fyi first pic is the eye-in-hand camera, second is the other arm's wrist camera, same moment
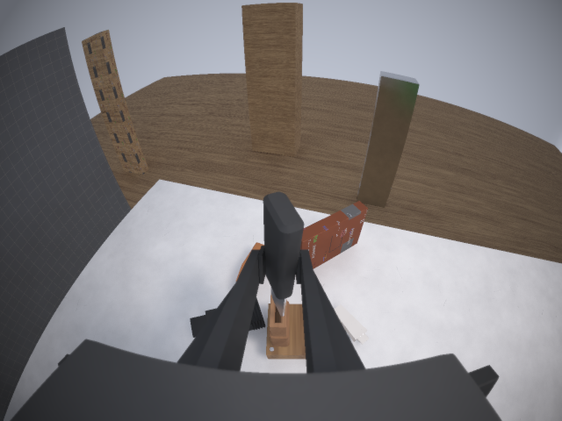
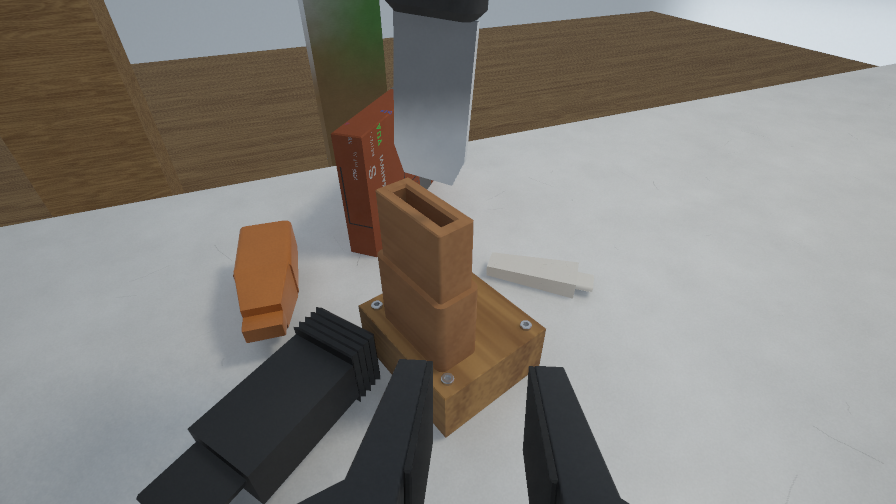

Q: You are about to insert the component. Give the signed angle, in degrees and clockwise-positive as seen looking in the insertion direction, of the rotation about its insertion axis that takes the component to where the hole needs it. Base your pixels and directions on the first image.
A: +25°
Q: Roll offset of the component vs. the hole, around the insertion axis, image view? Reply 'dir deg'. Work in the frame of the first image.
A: ccw 25
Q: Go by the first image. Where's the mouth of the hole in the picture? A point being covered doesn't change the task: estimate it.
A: (278, 308)
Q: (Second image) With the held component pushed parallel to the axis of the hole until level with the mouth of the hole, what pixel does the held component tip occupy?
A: (429, 209)
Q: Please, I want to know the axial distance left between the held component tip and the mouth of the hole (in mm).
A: 10.4 mm
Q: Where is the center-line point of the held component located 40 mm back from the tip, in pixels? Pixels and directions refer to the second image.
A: (435, 20)
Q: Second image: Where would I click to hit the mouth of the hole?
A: (422, 203)
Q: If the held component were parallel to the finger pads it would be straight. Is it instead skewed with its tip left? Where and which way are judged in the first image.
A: Yes
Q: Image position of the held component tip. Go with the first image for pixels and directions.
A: (277, 307)
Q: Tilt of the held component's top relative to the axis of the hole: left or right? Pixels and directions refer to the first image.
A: Right
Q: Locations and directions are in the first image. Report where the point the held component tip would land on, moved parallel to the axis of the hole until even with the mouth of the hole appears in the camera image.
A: (277, 312)
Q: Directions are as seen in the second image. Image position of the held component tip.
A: (428, 178)
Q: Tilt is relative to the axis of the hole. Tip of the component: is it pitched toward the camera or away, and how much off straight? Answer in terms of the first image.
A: Away, 2°
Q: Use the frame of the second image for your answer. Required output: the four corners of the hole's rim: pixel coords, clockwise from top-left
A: (392, 190), (405, 185), (454, 218), (441, 225)
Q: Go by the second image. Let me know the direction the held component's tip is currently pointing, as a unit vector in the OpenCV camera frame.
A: [-0.06, 0.80, 0.59]
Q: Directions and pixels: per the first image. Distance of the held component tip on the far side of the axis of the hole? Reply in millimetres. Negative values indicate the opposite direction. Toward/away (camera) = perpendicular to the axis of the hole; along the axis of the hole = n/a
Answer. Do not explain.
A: -3.9
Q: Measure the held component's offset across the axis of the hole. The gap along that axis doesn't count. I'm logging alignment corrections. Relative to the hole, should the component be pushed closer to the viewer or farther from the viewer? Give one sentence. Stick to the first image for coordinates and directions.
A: It should be pushed farther from the viewer.
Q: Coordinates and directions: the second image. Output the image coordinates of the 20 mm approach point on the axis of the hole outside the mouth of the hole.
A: (419, 141)
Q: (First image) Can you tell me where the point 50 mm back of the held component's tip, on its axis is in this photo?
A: (278, 277)
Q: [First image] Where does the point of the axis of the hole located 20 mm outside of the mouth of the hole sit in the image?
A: (277, 297)
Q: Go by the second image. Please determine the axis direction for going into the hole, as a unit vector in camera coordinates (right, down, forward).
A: [0.01, 0.79, 0.61]
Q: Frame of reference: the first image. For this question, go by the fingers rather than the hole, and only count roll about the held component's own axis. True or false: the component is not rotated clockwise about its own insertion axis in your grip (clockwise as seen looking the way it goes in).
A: True
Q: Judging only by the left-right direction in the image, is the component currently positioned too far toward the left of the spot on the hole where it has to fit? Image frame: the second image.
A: No
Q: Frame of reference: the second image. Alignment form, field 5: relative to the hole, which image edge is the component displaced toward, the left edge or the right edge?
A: Right edge
